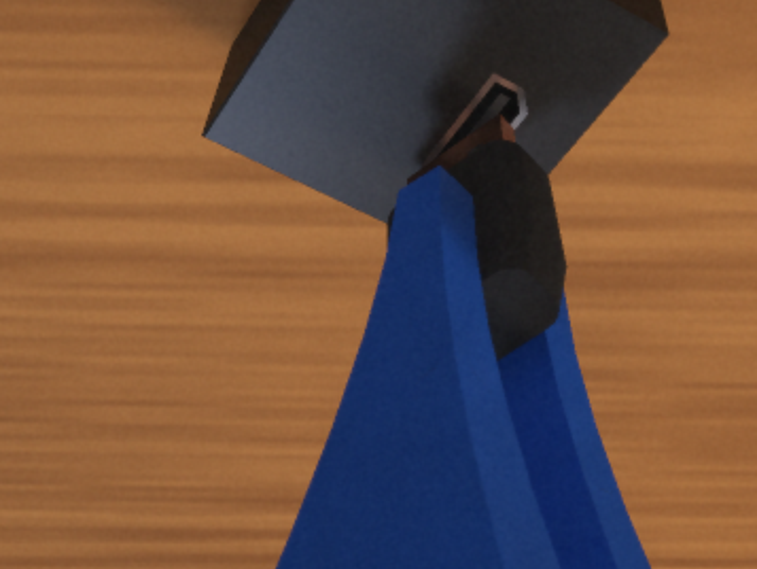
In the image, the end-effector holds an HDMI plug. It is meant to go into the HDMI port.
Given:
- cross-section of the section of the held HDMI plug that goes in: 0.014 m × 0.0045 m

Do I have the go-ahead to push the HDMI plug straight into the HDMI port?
No. Tilt the HDMI plug's back end 4° left and 6° to the far side, pivoting on its tip. Turn it 19° counterclockwise, as seen from its back end. Shift the HDMI plug 1.8 mm right and 3.1 mm to the near side. Then guide it straight in.
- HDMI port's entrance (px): (479, 132)
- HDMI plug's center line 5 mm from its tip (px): (466, 181)
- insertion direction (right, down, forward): [0.00, -0.52, 0.86]
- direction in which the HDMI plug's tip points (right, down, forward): [-0.06, -0.43, 0.90]
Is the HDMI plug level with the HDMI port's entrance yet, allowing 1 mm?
yes
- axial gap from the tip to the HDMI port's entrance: 1.0 mm
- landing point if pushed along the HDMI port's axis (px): (464, 152)
